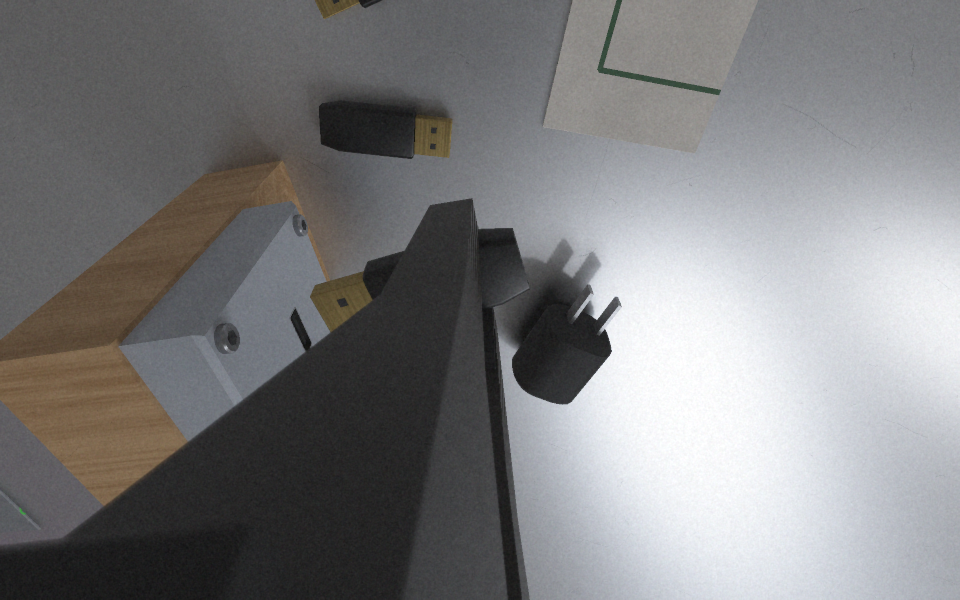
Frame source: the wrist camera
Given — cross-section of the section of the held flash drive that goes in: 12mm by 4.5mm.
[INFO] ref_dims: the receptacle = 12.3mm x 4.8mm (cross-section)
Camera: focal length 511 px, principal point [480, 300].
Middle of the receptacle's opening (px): [301, 331]
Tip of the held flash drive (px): [324, 313]
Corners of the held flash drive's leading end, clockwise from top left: [314, 284], [339, 328], [335, 341], [308, 296]
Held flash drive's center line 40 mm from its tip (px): [509, 262]
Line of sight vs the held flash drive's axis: 66 degrees
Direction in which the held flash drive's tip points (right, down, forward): [-0.96, 0.26, 0.13]

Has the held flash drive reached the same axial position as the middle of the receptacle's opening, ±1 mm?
No
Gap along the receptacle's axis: 18.7 mm
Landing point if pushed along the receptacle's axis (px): [240, 326]

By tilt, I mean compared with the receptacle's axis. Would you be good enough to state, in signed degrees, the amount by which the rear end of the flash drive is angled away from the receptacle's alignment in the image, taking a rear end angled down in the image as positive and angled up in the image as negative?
-7°

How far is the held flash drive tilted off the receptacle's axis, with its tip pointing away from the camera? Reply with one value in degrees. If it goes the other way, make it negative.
2

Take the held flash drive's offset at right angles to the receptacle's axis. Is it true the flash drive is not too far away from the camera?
Yes

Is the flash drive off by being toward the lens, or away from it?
Toward the lens, 28.5 mm.

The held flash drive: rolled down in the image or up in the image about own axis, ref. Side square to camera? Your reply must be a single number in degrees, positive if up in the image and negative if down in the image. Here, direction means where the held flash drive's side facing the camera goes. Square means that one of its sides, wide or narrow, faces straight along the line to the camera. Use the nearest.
-30

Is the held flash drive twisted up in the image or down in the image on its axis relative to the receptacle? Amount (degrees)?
0 degrees
